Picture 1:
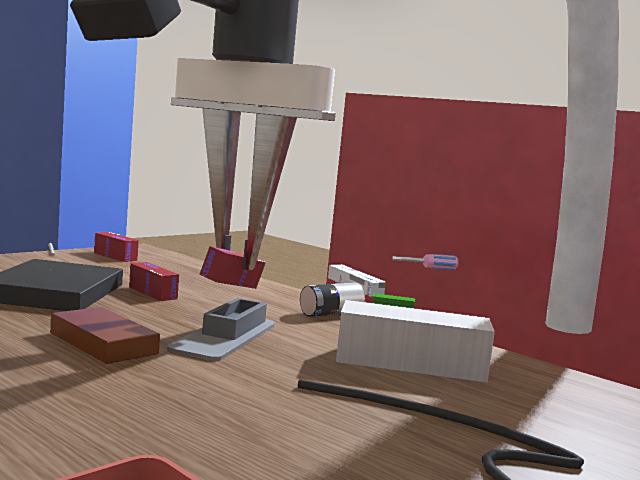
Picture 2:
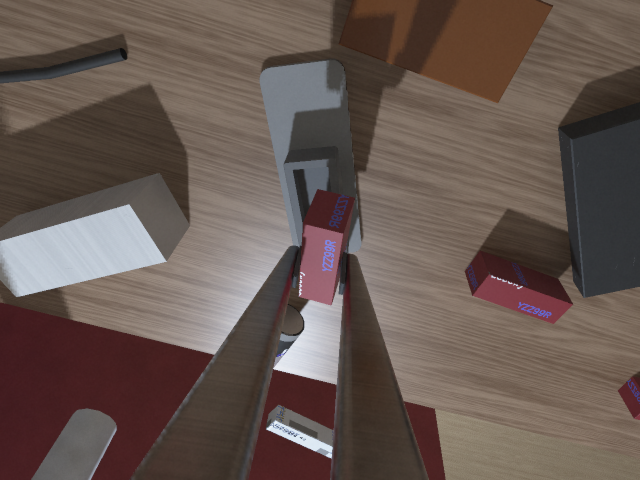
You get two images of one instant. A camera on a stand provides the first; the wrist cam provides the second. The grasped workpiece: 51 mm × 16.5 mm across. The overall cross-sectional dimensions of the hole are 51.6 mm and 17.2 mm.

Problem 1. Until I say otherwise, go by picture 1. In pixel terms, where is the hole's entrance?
[236, 307]
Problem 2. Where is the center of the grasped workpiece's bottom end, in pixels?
[228, 282]
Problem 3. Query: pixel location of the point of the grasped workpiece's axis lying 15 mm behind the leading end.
[235, 263]
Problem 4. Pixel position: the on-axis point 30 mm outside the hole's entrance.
[239, 268]
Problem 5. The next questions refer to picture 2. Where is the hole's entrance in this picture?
[317, 215]
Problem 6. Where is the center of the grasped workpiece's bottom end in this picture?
[330, 233]
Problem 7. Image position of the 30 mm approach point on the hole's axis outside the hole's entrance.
[311, 249]
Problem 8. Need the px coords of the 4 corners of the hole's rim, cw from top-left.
[292, 169], [328, 166], [339, 255], [308, 256]
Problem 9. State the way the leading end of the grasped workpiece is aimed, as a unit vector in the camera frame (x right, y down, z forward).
[0.26, -0.71, 0.66]
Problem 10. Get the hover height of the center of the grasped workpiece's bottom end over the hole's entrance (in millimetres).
18.4
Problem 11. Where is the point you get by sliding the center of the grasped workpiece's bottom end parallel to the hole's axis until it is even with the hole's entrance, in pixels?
[333, 213]
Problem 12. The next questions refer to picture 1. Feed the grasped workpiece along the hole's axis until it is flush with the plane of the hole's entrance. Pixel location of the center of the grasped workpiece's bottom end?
[226, 306]
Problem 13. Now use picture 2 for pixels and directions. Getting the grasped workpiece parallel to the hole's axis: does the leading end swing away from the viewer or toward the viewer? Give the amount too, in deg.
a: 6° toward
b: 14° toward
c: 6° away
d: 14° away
d
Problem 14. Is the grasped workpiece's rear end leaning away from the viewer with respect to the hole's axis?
yes
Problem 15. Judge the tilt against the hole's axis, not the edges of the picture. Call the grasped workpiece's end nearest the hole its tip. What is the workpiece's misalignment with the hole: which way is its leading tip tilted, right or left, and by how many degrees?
Right, 8 degrees
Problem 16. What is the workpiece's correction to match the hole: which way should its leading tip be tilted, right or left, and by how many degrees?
Left, 8 degrees
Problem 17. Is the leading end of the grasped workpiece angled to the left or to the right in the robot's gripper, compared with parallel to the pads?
right
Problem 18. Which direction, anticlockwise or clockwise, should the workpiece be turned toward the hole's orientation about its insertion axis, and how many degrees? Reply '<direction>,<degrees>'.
anticlockwise,14
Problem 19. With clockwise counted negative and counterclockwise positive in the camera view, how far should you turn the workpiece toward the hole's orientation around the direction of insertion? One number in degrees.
+14°
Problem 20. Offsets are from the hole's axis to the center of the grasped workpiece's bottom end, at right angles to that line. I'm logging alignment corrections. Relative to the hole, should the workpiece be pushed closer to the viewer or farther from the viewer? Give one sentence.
It should be pushed farther from the viewer.
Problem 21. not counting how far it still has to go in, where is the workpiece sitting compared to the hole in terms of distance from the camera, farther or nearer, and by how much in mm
nearer, 2.2 mm
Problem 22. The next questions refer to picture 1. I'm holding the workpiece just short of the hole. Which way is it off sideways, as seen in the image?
Left.
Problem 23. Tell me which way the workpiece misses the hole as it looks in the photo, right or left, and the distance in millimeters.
Left, 7.4 millimeters
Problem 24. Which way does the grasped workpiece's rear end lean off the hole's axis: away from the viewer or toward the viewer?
away
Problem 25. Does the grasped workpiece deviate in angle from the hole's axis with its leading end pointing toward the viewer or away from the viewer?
toward
